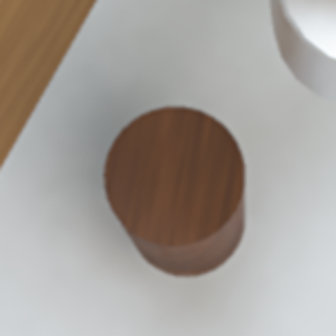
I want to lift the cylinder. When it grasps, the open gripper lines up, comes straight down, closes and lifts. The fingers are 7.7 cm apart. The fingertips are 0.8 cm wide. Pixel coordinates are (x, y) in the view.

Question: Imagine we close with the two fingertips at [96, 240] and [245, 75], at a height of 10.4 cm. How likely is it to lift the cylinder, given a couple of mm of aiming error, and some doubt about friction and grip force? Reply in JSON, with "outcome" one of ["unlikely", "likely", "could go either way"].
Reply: {"outcome": "unlikely"}
